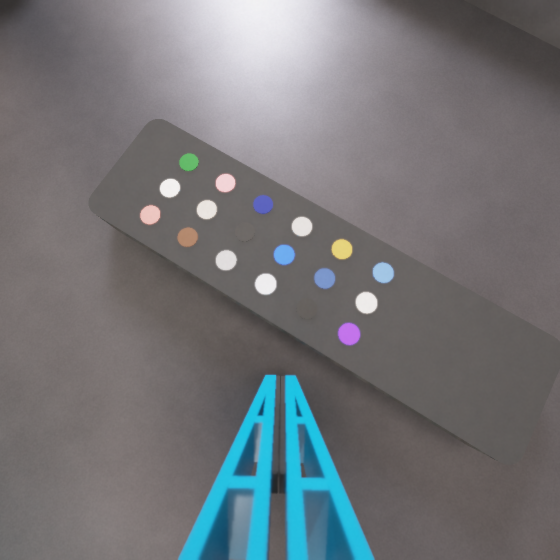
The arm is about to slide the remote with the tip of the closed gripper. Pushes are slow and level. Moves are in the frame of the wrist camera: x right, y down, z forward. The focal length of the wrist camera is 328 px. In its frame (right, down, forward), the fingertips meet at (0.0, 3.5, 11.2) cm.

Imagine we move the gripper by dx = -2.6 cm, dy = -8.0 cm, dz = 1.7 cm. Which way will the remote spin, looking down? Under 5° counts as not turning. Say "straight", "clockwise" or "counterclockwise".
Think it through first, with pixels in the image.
The push goes from (280, 382) to (215, 164).
In the image, it goes mostly up.
The center of mass is at (312, 277).
The push's line passes left of the center of mass.
Pushing up, left of the center of mass, turns it clockwise.
Answer: clockwise
